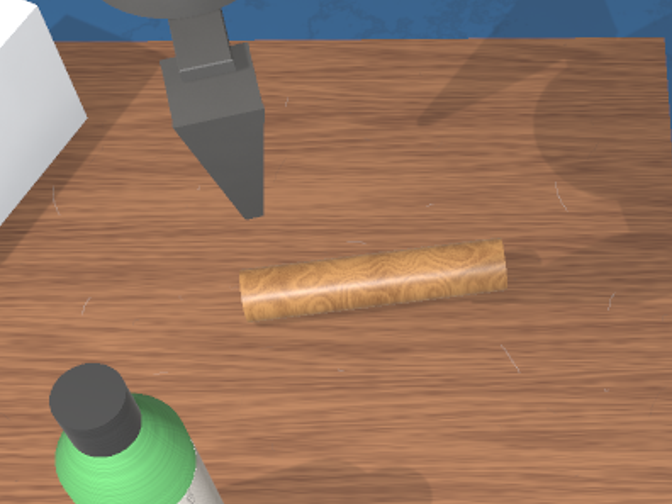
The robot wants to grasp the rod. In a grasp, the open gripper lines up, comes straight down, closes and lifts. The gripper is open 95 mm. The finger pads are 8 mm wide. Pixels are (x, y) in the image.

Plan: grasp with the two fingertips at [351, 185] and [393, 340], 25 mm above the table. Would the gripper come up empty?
Yes
